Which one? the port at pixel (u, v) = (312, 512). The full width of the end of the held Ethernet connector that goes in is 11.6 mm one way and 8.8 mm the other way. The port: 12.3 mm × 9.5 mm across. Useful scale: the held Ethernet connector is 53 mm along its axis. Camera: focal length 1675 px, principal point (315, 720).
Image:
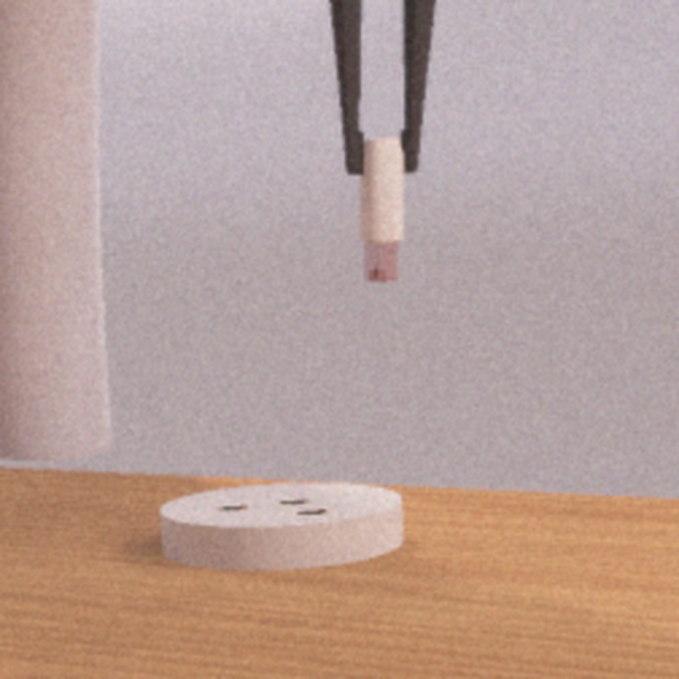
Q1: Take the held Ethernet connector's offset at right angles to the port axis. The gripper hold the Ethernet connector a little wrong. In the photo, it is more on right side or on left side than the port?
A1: Right side
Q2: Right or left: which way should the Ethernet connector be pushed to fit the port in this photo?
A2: It should be pushed to the left.
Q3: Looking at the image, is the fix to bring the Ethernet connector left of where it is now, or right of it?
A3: The fix is to bring it left.
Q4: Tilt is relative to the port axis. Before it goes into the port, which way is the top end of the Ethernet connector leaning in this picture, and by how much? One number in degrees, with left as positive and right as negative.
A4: -2°
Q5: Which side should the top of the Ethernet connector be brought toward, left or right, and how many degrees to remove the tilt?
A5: Left, 2°
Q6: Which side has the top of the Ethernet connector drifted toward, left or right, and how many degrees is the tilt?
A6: Right, 2°
